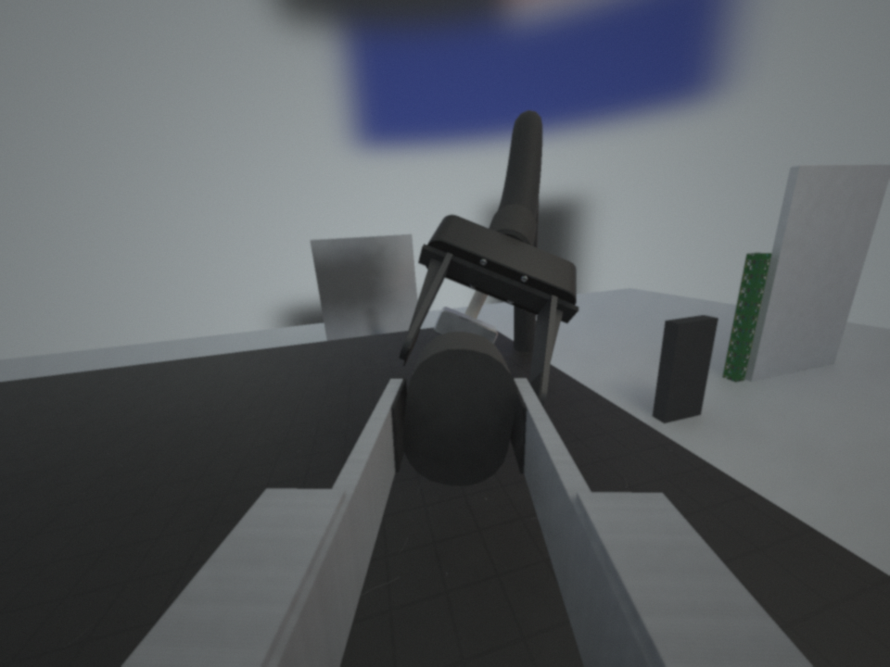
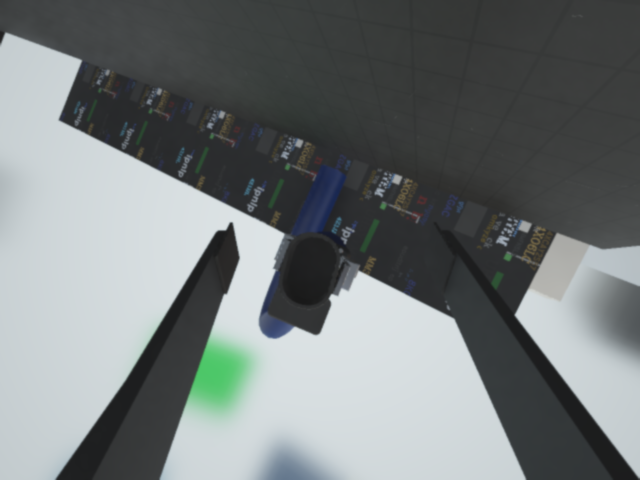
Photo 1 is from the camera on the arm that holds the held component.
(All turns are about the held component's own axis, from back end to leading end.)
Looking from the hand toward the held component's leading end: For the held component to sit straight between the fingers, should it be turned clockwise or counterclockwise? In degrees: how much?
Counterclockwise, 8°
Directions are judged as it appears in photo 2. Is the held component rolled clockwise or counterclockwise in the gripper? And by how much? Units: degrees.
Counterclockwise, 8°
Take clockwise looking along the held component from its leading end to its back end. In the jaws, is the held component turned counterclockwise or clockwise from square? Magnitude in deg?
Counterclockwise, 8°
